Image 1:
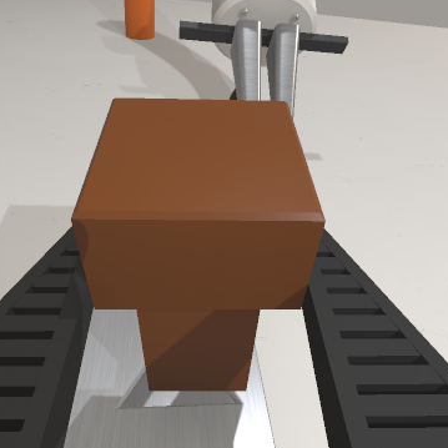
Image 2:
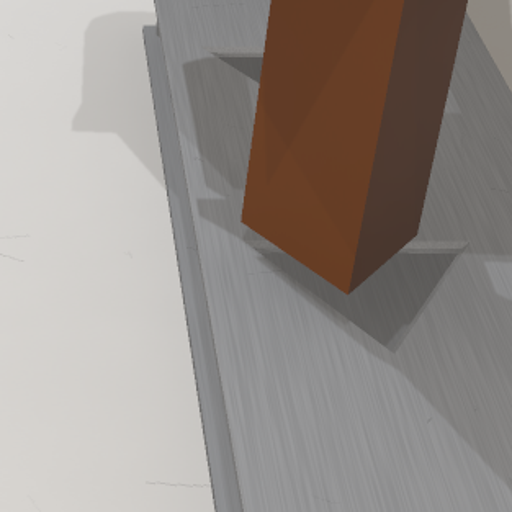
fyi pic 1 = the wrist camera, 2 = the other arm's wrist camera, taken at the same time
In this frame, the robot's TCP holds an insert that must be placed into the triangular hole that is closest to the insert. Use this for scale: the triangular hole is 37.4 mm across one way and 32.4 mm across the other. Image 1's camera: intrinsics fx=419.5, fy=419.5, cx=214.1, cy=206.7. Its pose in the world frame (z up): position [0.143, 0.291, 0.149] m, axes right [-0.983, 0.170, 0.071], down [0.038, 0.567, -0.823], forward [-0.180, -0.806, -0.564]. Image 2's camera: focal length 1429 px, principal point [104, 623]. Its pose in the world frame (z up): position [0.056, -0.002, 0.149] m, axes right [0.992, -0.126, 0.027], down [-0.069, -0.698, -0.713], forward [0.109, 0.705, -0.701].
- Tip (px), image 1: [198, 364]
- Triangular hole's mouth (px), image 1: [178, 373]
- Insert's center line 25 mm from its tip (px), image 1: [198, 321]
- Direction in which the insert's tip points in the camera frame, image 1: [-0.03, 0.75, 0.66]
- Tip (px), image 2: [335, 249]
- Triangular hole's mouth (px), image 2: [368, 275]
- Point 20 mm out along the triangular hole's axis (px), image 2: [388, 166]
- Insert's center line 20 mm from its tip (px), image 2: [356, 131]
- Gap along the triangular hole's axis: 4.9 mm
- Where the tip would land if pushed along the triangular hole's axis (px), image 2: [331, 274]
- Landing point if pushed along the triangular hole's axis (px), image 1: [197, 373]

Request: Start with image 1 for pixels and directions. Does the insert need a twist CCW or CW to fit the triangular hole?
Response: It needs a 3° twist CCW.

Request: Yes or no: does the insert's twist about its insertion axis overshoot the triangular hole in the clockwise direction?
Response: Yes

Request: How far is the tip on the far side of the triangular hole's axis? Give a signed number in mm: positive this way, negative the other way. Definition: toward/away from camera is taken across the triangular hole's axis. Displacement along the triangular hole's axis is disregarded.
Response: 0.3

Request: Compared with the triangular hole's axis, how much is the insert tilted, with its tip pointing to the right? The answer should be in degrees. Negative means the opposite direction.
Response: 2

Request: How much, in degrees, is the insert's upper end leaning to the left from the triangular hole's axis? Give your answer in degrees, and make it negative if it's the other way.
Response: 2

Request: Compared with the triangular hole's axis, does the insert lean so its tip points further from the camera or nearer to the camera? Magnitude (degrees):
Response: Further, 7°
